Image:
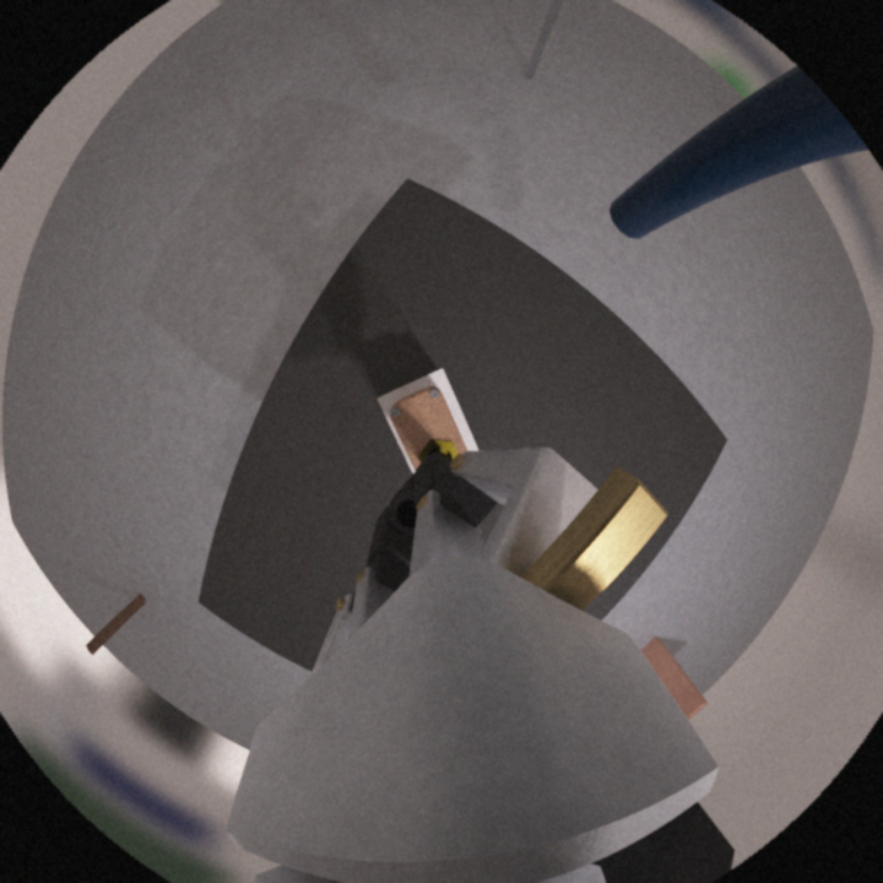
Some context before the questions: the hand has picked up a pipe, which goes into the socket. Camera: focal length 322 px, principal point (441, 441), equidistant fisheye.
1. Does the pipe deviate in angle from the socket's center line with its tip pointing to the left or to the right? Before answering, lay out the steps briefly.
Tip at (438, 464)
50 mm back along its center line: (429, 479)
If it were straight, that would be at (440, 489)
The difference has a component of 9.7 px to the left
At about 1.83 px/mm, that's 9.7 / 1.83 = 5.3 mm
Its tail end leans asin(5.3 / 50) = 6° that way, so its tip points to the right
Answer: Right
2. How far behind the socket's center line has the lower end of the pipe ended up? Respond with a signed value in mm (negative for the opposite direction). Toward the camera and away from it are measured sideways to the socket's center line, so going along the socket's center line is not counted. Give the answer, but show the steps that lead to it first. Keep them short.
Tip at (438, 464), socket at (439, 459)
Gap along the axis ≈ 7.7 mm
Pushed straight in, it lands at (438, 461)
Its miss has a component of 1.5 px away from the viewer
Scale that way ≈ 1.34 px/mm
Offset = 1.5 / 1.34 = 1.1 mm
Answer: 1.1
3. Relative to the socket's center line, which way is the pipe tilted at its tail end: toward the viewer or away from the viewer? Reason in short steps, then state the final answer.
Tip at (438, 464)
50 mm back along its center line: (429, 479)
If it were straight, that would be at (440, 489)
The difference has a component of 9.7 px toward the viewer
At about 1.72 px/mm, that's 9.7 / 1.72 = 5.6 mm
Its tail end leans asin(5.6 / 50) = 6° that way, so its tip points away from the viewer
Answer: Toward
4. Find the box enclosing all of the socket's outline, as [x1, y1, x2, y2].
[426, 447, 452, 472]
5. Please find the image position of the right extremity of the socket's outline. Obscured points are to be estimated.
(452, 458)
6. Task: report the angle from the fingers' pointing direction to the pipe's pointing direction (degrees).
12°
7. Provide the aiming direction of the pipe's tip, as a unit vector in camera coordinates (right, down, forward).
[0.08, -0.10, 0.99]
